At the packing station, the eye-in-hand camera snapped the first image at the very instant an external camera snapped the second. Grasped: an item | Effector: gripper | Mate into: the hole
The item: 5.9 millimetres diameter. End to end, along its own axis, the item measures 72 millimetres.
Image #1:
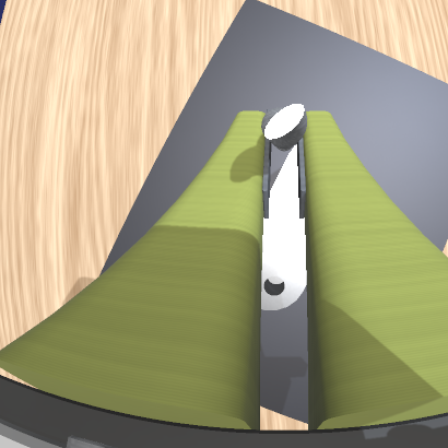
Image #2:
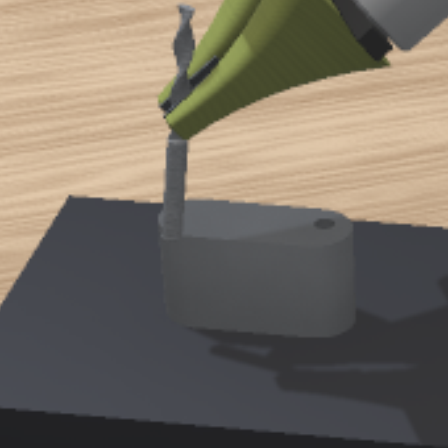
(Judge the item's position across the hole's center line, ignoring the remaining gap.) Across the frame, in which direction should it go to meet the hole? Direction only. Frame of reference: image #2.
right
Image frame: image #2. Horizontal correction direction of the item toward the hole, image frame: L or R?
R
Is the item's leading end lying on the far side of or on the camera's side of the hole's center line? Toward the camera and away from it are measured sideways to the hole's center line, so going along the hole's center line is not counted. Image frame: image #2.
camera's side
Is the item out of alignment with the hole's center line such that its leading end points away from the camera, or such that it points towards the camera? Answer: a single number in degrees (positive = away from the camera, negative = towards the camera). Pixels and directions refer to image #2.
-2
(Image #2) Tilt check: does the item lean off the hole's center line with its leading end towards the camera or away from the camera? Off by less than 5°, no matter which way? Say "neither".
neither
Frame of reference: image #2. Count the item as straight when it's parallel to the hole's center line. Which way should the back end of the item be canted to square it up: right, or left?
It should be canted left.
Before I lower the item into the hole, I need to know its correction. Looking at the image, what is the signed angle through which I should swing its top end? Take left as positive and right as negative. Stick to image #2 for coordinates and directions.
7°
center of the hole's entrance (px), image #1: (274, 286)
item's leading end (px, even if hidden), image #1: (284, 141)
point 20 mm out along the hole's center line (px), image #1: (270, 301)
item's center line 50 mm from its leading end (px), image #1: (284, 132)
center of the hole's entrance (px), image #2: (324, 223)
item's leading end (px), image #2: (171, 238)
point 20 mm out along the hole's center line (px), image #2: (321, 164)
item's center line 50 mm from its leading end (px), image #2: (181, 80)
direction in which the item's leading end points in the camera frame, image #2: [-0.17, 0.85, 0.50]
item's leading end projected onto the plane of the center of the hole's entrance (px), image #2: (171, 240)
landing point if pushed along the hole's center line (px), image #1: (284, 141)
